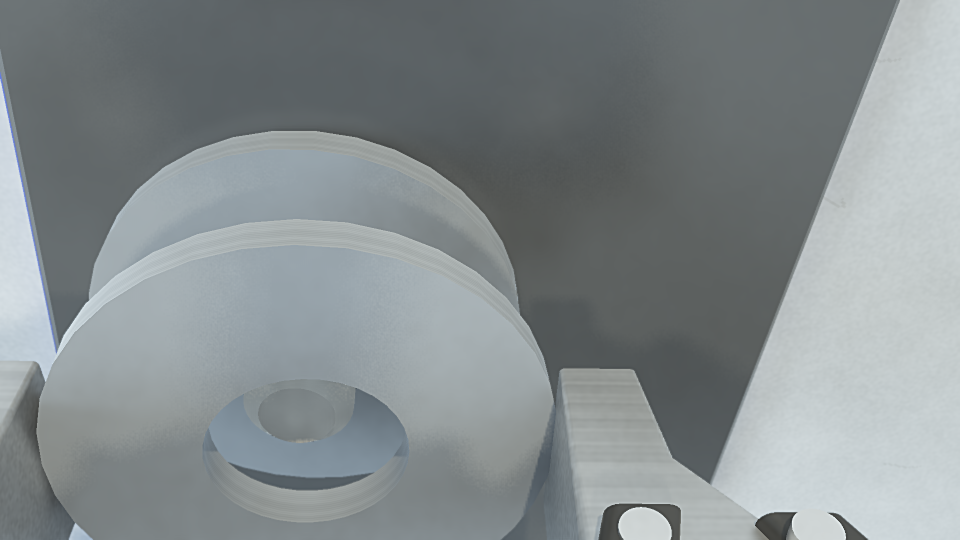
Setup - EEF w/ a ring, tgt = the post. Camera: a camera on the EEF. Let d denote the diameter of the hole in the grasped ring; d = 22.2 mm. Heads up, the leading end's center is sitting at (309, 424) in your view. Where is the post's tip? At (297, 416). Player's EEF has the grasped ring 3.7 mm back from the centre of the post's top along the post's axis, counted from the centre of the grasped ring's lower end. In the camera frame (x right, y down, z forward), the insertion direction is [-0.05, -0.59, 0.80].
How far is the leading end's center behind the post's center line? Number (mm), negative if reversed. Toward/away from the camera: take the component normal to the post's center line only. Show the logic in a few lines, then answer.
Leading end at (309, 424), post at (297, 416)
Gap along the axis ≈ 3.7 mm
Pushed straight on, it lands at (312, 400)
Its miss has a component of 17.0 px toward the viewer
Scale that way ≈ 6.11 px/mm
Offset = 17.0 / 6.11 = 2.8 mm
Final answer: -2.8
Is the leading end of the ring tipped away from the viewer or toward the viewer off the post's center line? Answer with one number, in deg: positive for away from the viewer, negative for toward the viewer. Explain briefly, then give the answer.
Leading end at (309, 424)
10 mm back along its center line: (305, 492)
If it were straight, that would be at (299, 493)
The difference has a component of 1.8 px toward the viewer
At about 6.35 px/mm, that's 1.8 / 6.35 = 0.3 mm
Its tail end leans asin(0.3 / 10) = 2° that way, so its leading end points away from the viewer
Final answer: 2
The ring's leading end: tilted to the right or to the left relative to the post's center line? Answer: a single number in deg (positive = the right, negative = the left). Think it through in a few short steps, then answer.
Leading end at (309, 424)
10 mm back along its center line: (305, 492)
If it were straight, that would be at (299, 493)
The difference has a component of 5.5 px to the right
At about 9.7 px/mm, that's 5.5 / 9.7 = 0.6 mm
Its tail end leans asin(0.6 / 10) = 3° that way, so its leading end points to the left
Final answer: -3
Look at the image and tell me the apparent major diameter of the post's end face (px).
78
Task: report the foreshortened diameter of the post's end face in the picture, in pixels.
54
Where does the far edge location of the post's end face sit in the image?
(293, 442)
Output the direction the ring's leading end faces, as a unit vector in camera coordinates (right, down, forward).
[-0.11, -0.58, 0.81]
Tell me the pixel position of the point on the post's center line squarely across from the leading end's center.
(293, 439)
